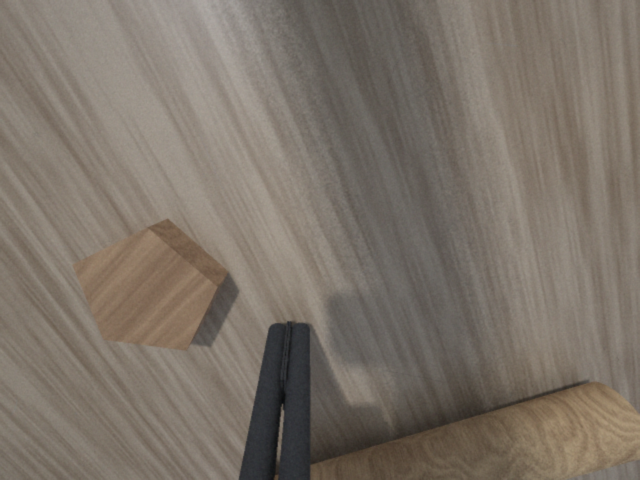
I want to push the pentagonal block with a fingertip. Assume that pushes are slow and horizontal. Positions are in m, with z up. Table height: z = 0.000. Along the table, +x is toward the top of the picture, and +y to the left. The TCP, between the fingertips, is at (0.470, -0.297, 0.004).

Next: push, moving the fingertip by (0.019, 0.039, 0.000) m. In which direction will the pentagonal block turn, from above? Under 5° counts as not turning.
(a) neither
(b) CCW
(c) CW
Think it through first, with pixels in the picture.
The push goes from (289, 334) to (191, 296).
In the picture, it goes mostly left.
The center of mass is at (156, 287). Projected to the push's height, it's at (160, 284).
The push's line passes through the center of mass.
Pushing left, through the center of mass, slides it with almost no turn.
Answer: a
